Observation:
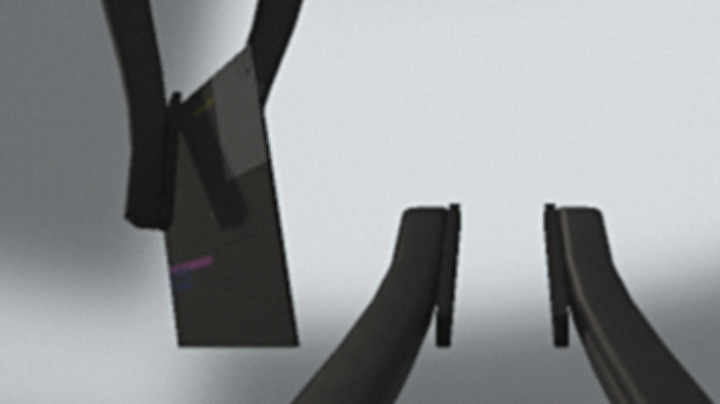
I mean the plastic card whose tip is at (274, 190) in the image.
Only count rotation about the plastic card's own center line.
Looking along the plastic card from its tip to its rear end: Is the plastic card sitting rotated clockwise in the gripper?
no

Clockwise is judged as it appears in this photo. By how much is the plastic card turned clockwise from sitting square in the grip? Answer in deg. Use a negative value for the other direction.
-16
